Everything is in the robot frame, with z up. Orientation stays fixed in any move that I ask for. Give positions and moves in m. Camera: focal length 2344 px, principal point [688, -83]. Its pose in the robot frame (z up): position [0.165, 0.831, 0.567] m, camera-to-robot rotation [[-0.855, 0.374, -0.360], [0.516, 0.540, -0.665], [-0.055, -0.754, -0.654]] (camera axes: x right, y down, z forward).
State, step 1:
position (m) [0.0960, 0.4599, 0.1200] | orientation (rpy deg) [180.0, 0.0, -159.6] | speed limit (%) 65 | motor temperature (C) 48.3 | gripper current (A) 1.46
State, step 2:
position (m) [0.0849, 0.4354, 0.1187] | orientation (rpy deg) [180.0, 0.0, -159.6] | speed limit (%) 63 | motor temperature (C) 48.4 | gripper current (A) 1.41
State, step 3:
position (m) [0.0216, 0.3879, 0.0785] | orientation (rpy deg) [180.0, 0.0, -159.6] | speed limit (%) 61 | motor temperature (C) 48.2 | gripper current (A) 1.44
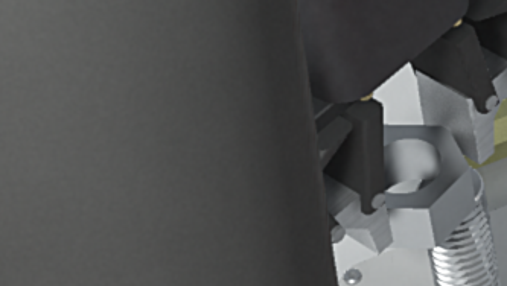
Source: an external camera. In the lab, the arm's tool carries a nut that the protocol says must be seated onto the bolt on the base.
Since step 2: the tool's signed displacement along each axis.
[-0.0633, -0.0475, -0.0402]
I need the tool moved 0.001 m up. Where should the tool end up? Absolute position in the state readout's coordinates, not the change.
[0.0216, 0.3879, 0.0795]
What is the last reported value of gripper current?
1.44 A
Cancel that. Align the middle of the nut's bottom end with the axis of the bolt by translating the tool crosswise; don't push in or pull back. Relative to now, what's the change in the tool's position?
[-0.0124, -0.0011, 0.0000]
